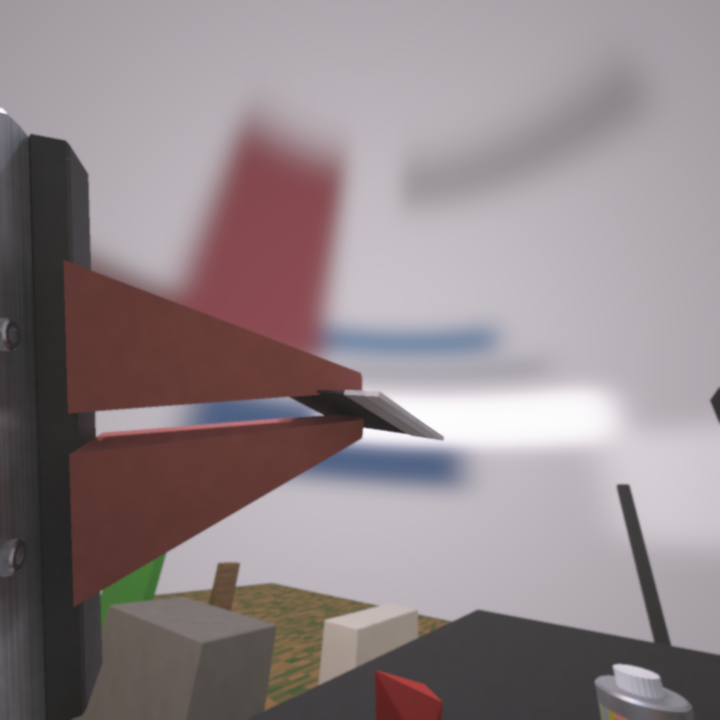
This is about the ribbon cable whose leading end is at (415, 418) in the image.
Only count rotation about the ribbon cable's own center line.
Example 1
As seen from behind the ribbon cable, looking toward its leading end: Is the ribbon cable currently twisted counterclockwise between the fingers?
Yes
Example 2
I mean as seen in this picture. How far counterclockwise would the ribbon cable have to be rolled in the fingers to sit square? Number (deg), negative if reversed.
28.8
